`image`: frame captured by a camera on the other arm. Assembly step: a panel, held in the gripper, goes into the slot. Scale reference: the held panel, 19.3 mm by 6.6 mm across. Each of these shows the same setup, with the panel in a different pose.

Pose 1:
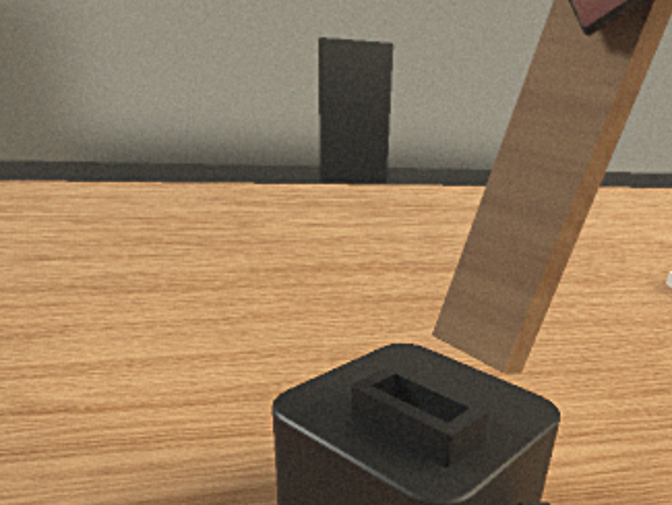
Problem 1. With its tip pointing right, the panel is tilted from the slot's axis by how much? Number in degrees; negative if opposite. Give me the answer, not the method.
-13.7
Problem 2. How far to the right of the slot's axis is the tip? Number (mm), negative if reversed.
10.4
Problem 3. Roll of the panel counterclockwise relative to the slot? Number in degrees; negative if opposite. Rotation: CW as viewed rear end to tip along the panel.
-8.2
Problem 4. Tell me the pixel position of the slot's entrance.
(419,396)
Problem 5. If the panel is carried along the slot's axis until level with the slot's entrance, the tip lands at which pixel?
(468,402)

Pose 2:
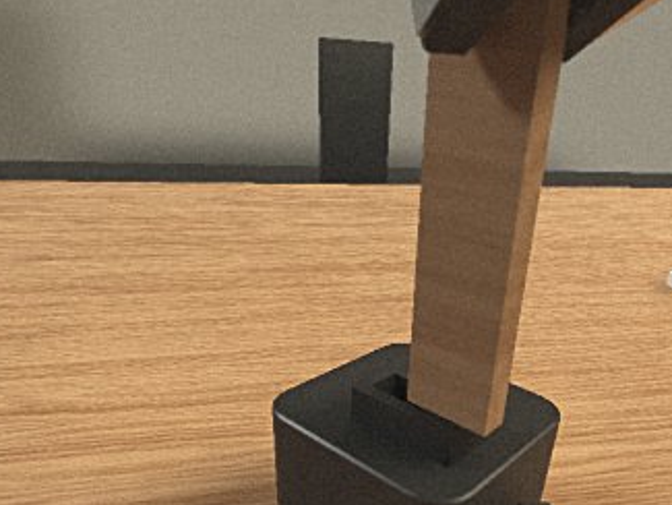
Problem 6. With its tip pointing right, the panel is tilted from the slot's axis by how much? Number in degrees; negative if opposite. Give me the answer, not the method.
0.8
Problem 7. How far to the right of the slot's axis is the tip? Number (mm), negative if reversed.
7.4
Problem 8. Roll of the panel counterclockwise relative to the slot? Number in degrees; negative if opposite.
0.3
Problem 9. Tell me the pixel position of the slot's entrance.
(419,396)
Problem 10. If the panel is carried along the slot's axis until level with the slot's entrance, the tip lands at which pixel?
(453,413)

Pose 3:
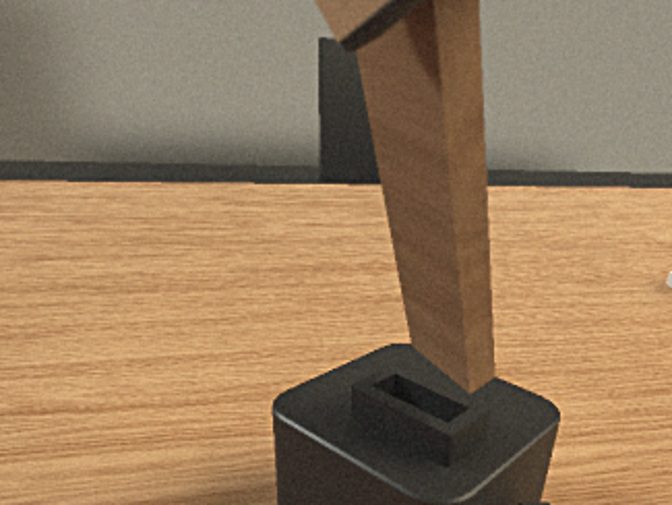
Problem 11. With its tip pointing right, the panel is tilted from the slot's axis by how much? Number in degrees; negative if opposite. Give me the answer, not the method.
10.1
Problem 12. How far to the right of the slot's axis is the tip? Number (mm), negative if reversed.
5.9
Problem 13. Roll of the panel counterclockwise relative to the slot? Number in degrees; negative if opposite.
-14.4
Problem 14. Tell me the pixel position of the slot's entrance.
(419,396)
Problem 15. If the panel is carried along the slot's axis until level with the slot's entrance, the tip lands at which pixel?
(447,396)

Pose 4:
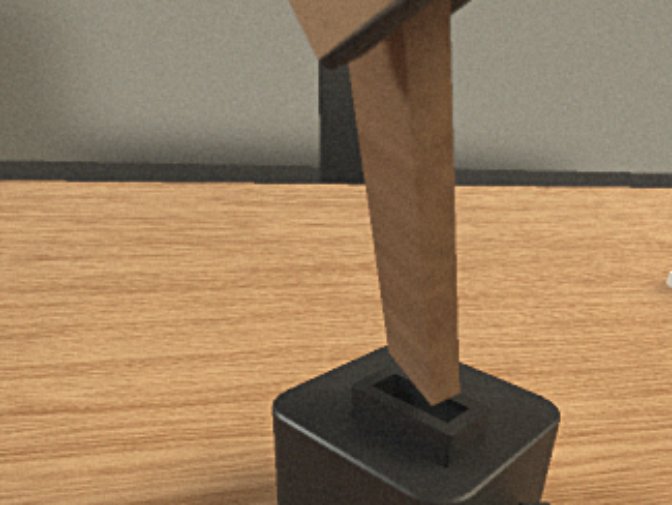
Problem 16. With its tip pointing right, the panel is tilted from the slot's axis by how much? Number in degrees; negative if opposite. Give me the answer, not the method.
7.4
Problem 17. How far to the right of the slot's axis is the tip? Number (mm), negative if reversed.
0.1
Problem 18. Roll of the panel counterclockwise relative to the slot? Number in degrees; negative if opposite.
-22.2
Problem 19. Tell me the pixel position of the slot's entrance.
(419,396)
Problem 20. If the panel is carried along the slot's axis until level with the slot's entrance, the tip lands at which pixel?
(421,390)

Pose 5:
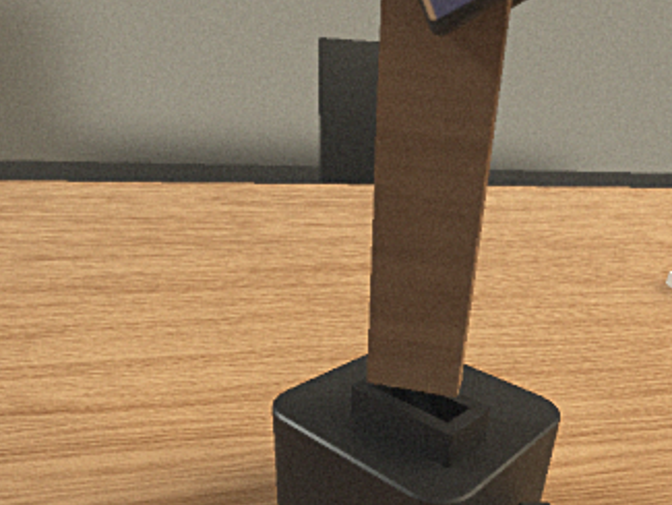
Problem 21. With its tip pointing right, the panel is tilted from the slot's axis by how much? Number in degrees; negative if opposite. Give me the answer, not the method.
0.0
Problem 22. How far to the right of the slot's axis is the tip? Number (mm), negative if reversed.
-1.4
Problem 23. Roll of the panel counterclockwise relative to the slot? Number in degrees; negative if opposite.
26.4
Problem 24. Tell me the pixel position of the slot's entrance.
(419,396)
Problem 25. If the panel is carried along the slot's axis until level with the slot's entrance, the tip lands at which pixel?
(413,393)

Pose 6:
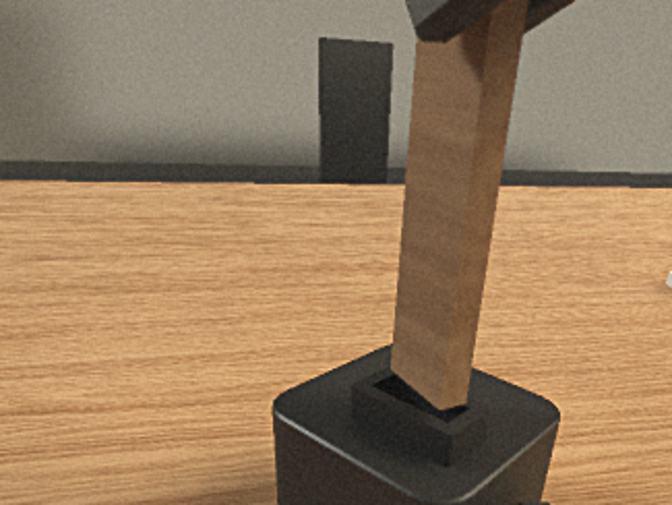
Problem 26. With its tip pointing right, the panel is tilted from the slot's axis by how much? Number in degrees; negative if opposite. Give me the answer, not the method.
-0.9
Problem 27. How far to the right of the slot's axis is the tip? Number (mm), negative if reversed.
1.2
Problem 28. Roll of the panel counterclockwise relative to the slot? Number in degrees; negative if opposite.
-18.5
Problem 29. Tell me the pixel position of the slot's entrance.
(419,396)
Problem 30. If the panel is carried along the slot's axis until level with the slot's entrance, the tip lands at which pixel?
(425,393)

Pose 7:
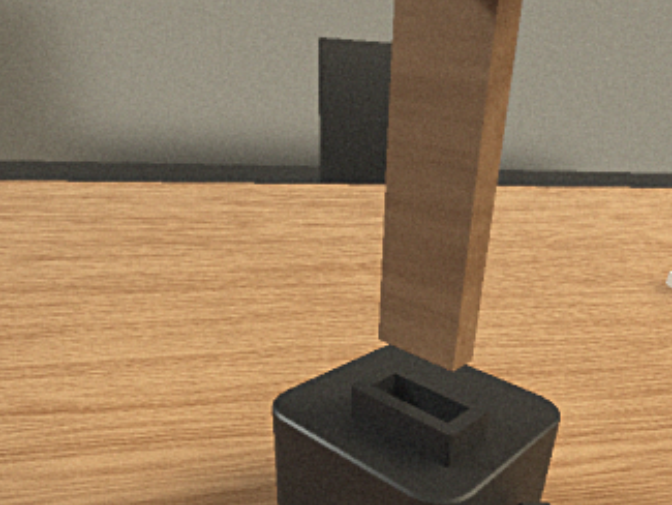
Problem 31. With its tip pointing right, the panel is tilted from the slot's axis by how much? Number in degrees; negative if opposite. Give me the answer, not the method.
0.0
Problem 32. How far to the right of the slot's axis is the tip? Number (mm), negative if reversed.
0.0
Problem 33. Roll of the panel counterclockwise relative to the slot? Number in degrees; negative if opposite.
0.0
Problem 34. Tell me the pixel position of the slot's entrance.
(419,396)
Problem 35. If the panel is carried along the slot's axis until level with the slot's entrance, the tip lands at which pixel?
(419,396)

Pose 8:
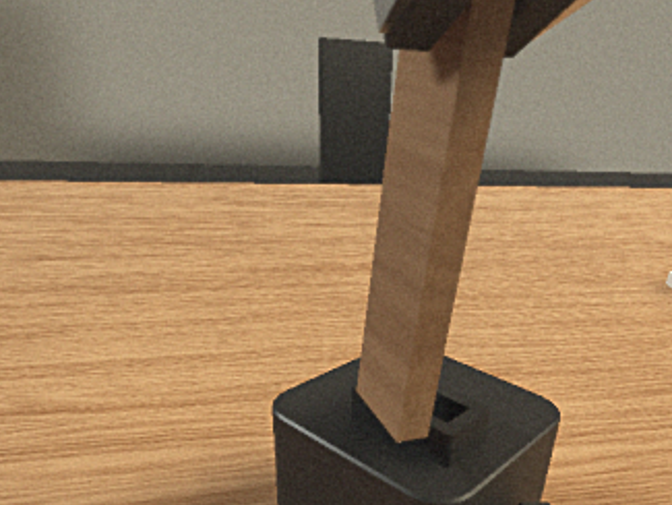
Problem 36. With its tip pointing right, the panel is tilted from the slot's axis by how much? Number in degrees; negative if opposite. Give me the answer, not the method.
-4.7
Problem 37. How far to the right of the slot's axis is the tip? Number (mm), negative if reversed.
-5.9
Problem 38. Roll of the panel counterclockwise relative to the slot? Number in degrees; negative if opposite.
-23.4
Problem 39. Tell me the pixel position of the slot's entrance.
(419,396)
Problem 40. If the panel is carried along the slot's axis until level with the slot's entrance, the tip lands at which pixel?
(389,415)
